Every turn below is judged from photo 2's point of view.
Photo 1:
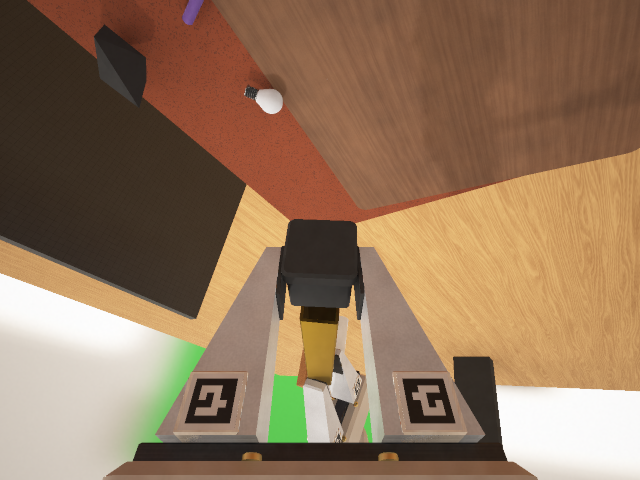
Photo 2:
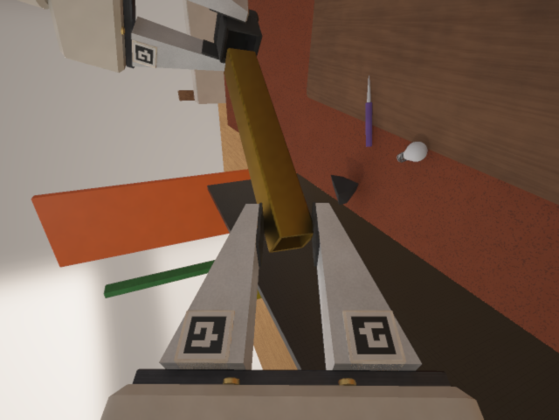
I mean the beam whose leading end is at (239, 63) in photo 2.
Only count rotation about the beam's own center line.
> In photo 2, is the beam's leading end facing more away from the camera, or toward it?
Away
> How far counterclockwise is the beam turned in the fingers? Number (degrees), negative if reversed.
-19
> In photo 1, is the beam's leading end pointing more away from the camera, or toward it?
Toward
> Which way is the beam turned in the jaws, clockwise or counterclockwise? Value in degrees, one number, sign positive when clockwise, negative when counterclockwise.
+19
